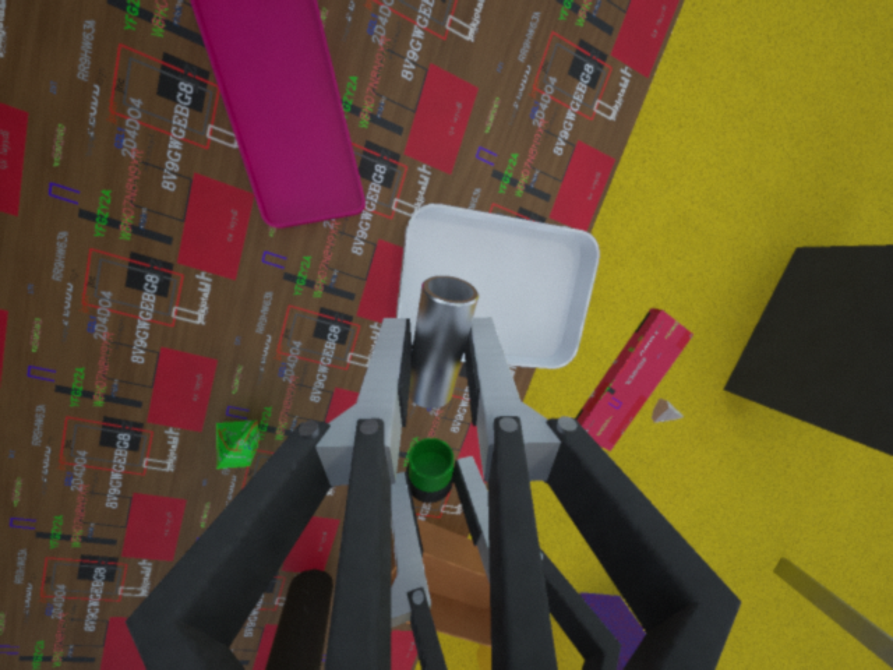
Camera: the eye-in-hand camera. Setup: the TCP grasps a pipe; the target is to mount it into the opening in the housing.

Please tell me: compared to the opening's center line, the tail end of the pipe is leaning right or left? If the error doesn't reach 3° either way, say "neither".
right
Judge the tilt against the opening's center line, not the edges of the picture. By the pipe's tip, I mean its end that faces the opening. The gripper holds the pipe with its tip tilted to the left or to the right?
The tip is tilted to the left.
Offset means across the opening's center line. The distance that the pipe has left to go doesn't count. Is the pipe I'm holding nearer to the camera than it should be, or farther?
It's nearer than it should be.
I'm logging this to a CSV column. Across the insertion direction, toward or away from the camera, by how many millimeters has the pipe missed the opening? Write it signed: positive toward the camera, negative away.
2.0
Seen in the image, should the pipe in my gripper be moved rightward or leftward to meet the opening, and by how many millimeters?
Rightward, 4.0 mm
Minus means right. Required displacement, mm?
-4.0 mm
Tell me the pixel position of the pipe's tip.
x=429, y=390
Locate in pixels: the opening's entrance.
x=431, y=456
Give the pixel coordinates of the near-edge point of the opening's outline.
x=430, y=475
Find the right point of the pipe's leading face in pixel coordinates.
x=452, y=393
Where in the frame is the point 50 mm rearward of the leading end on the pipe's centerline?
x=450, y=290
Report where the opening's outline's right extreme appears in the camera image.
x=451, y=458
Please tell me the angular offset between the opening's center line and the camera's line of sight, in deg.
33°
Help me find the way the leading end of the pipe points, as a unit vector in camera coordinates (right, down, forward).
[-0.18, 0.79, 0.59]
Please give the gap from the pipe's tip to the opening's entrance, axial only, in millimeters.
53.2 mm
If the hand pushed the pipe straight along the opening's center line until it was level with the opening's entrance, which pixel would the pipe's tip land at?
x=424, y=459
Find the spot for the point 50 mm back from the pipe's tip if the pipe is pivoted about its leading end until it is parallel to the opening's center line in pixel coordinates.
x=436, y=288
